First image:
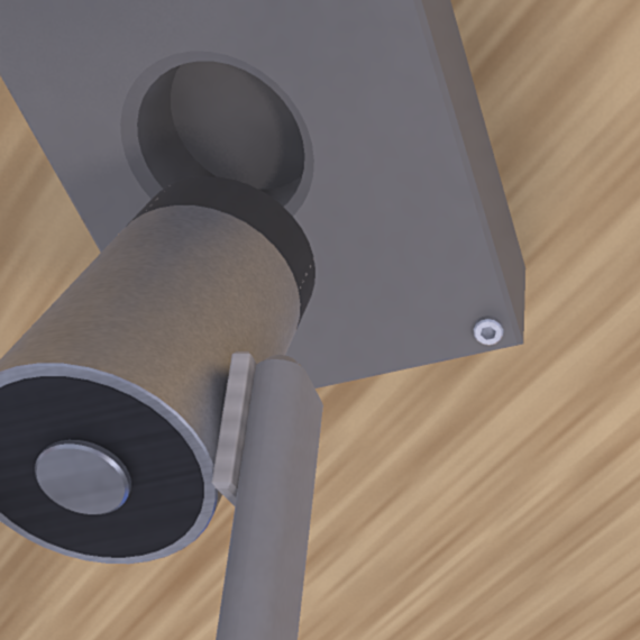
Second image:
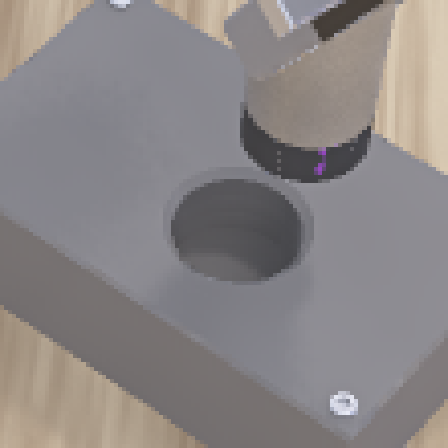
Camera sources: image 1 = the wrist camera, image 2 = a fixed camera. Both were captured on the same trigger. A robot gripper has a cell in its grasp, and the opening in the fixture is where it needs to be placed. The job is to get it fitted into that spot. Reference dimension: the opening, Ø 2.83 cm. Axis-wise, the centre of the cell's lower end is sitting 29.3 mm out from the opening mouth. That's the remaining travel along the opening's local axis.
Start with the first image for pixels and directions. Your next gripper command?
Shift the cell 8.6 mm to the left and 6.7 mm toward the top of the picture. Then guide it straight in.
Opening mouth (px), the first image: (218, 150)
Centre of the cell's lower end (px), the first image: (227, 260)
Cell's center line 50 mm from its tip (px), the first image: (86, 474)
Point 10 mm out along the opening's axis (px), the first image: (200, 170)
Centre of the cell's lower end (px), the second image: (304, 134)
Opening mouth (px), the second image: (238, 224)
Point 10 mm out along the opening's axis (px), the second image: (242, 194)
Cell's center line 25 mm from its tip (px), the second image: (318, 49)
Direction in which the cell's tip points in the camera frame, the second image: [0.03, 0.58, 0.82]
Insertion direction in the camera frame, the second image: [0.03, 0.58, 0.82]
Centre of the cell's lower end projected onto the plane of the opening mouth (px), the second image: (289, 225)
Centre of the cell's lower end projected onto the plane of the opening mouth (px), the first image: (275, 187)
